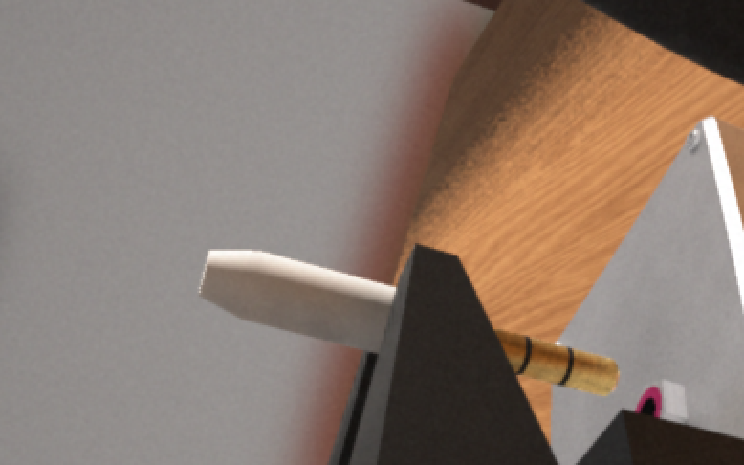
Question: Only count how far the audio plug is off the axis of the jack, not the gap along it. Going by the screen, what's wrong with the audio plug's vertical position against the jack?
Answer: It's high

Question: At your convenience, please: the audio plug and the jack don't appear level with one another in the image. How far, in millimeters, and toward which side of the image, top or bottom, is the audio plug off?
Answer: Toward the top, 4.3 mm

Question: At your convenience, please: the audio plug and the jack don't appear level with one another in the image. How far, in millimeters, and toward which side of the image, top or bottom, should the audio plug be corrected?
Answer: Toward the bottom, 4.3 mm

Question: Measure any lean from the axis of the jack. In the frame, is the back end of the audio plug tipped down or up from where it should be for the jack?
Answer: down

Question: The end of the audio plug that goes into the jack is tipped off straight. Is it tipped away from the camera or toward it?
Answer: away
